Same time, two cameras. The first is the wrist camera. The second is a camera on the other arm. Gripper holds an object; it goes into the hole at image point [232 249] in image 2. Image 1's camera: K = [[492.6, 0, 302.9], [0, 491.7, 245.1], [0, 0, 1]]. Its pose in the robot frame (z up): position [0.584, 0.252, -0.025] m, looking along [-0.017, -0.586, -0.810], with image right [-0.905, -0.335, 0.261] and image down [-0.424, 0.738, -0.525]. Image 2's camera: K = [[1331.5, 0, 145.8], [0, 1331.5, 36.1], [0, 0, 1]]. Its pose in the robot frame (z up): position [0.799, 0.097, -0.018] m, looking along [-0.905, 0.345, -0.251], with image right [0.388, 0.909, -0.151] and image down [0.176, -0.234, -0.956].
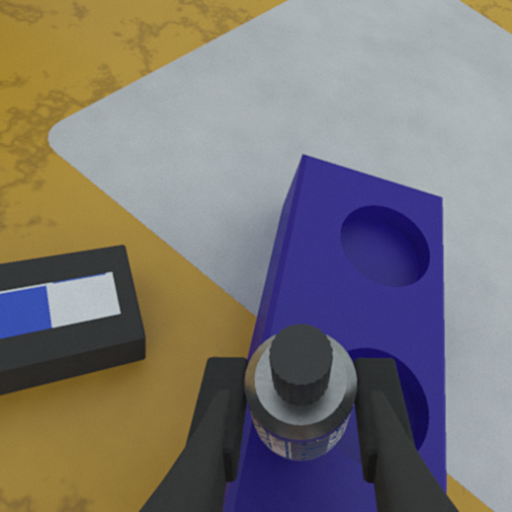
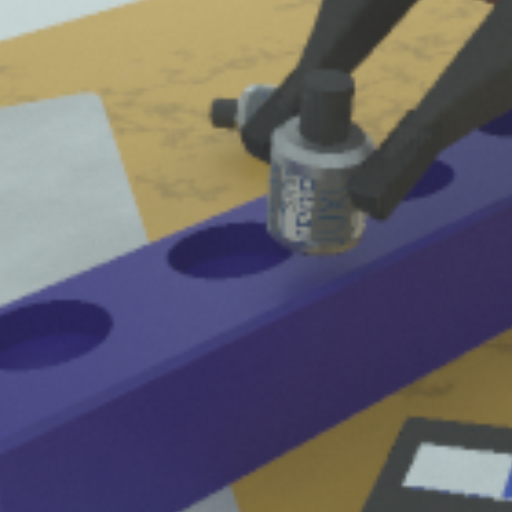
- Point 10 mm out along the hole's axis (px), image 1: (391, 392)
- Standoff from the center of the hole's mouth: 5.9 mm
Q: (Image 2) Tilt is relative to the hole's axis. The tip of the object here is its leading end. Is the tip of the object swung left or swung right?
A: It's swung left.
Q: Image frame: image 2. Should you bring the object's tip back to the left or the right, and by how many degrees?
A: The right, 10°
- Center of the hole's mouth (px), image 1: (374, 404)
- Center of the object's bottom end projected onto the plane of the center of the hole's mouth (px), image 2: (317, 260)
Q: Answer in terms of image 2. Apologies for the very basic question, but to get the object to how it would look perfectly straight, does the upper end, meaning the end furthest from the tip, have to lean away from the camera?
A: Yes
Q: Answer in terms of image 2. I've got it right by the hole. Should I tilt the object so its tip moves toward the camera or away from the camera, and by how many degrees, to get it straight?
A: Tip toward the camera, 11°
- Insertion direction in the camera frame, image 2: [0.15, 0.96, 0.25]
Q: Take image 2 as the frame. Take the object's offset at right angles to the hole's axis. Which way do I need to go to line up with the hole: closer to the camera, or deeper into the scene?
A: Deeper into the scene.
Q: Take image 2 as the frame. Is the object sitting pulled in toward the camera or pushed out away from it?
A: Pulled in toward the camera, 10.9 mm.
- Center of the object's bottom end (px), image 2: (314, 234)
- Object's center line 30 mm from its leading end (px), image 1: (300, 366)
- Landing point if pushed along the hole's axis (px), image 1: (293, 419)
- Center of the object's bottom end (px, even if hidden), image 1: (300, 412)
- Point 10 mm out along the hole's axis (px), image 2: (226, 207)
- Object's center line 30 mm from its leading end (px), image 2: (326, 108)
